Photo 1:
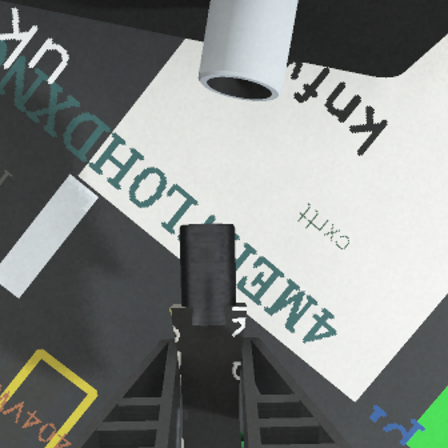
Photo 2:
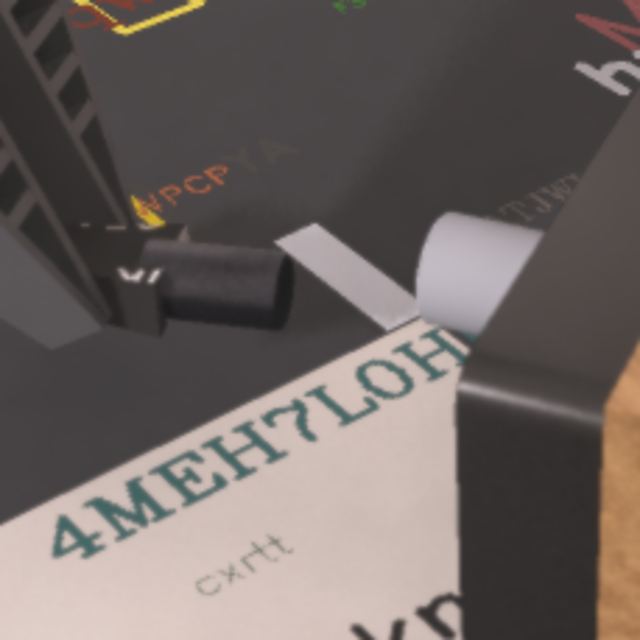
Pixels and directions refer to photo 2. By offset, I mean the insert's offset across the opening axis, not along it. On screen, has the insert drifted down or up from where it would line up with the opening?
Down
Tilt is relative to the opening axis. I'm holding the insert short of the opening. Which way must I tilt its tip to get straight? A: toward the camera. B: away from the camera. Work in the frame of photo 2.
A
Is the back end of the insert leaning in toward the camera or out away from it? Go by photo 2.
toward
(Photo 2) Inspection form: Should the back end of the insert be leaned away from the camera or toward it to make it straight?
The back end should be leaned 9° away from the camera.
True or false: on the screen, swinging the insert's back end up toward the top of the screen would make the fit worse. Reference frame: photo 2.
False
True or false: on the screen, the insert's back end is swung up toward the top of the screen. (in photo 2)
False
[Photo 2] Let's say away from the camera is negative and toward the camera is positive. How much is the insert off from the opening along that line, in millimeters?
-7 mm
